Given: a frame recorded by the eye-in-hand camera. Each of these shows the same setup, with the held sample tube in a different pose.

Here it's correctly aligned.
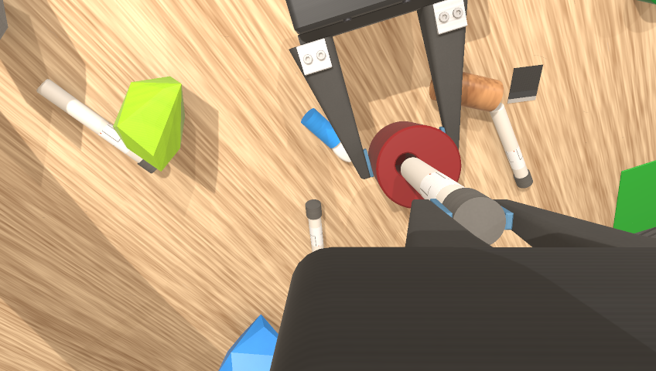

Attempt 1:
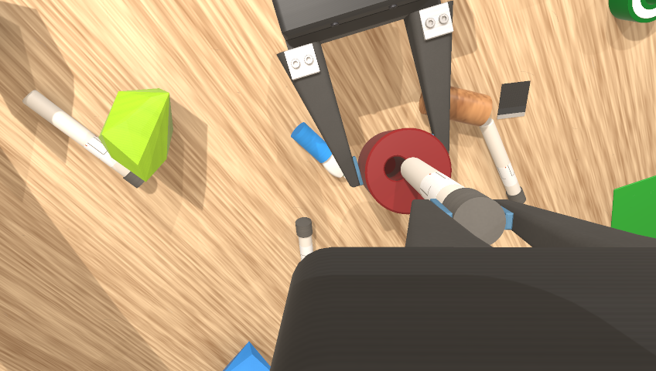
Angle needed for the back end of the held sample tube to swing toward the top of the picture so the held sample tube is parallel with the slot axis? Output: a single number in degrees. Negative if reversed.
5
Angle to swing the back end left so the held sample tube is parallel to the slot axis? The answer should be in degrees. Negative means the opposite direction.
-1
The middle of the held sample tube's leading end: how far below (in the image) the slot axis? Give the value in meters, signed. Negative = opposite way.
0.000

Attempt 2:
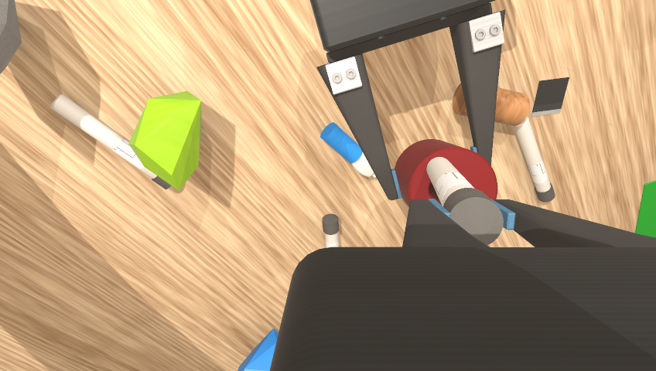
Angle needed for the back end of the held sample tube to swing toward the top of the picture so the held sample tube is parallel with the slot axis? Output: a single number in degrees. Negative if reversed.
0
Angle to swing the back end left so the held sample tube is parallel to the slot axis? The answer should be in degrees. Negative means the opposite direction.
-9
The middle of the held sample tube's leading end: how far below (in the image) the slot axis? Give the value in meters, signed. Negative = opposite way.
-0.012

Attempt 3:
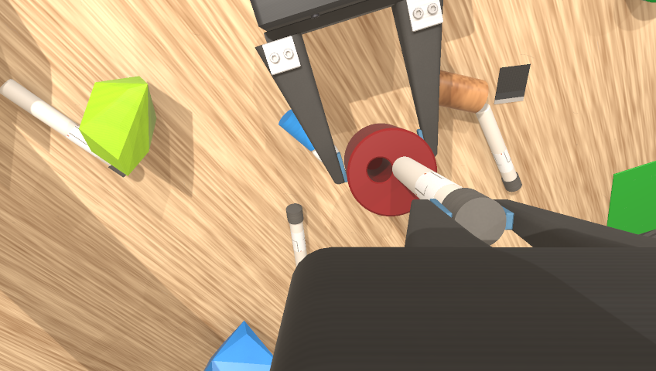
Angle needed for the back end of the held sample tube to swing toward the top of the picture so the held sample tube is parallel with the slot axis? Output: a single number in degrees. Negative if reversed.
0
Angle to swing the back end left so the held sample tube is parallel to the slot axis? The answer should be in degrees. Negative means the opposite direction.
3
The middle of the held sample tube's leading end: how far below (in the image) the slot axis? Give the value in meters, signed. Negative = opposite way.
-0.001

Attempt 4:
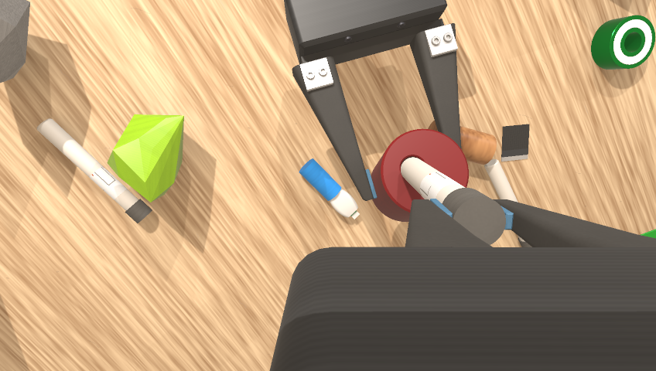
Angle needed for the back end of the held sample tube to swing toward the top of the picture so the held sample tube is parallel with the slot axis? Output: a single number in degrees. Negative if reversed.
20
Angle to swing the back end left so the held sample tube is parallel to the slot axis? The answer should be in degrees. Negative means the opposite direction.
-1
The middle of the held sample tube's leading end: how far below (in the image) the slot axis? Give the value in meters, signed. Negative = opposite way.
0.001
